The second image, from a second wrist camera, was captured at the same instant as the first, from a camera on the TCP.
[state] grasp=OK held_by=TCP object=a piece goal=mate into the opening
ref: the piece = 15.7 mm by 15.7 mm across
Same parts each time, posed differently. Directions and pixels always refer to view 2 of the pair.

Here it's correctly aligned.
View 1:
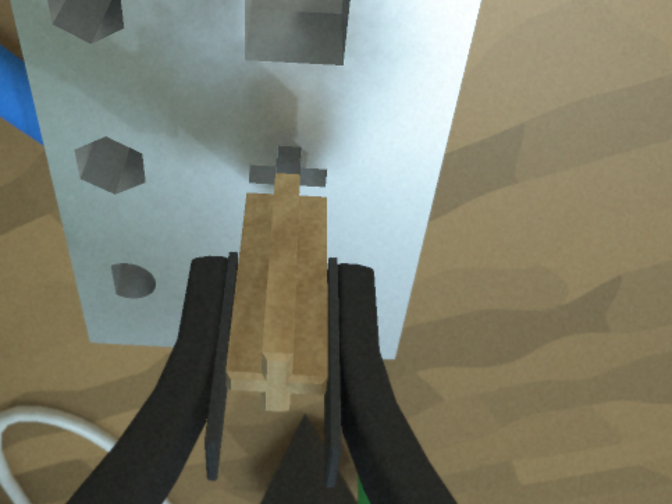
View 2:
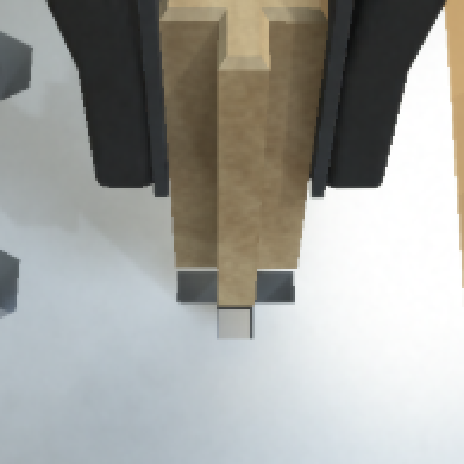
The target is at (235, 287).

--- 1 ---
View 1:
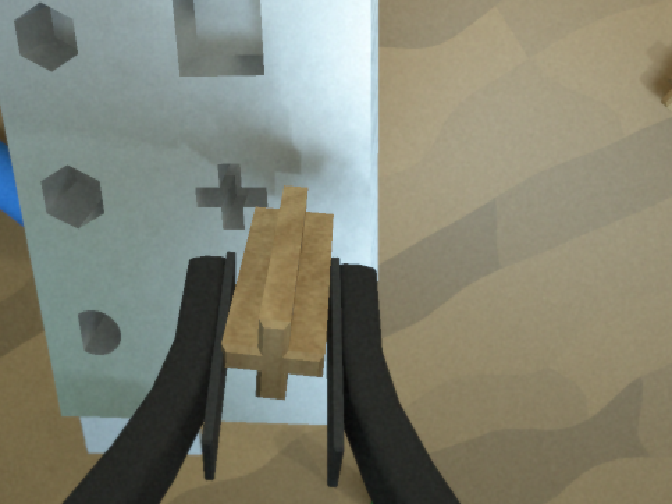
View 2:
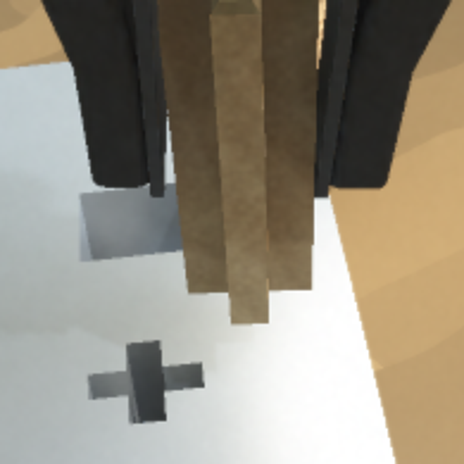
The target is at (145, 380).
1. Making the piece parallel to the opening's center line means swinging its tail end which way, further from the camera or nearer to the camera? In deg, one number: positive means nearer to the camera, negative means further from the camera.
-6
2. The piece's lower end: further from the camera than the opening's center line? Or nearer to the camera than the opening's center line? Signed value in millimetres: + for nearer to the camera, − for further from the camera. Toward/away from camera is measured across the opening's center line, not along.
-1.4

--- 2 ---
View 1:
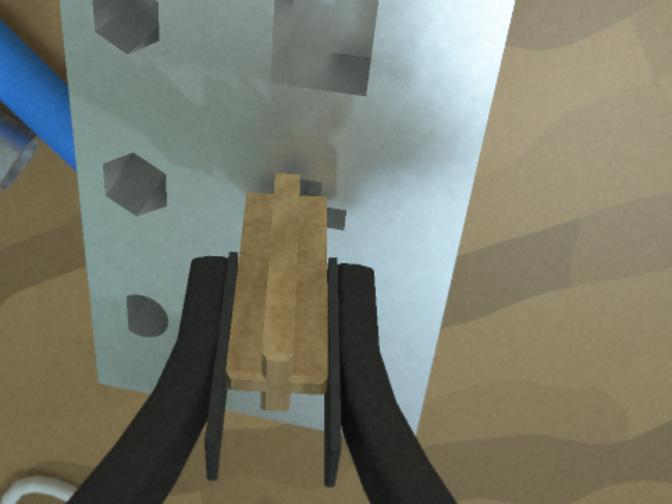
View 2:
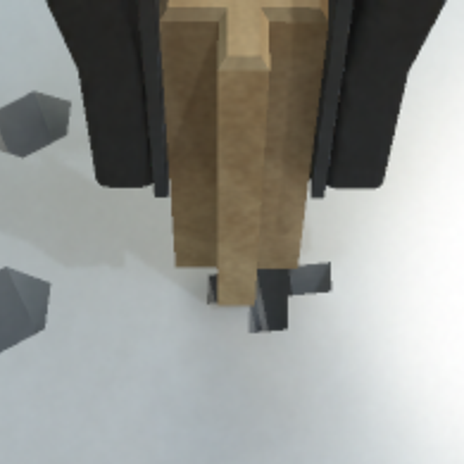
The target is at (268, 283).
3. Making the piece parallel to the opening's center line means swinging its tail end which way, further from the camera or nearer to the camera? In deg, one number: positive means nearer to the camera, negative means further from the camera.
-12
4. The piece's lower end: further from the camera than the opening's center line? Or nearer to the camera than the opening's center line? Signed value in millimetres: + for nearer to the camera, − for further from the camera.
-4.2
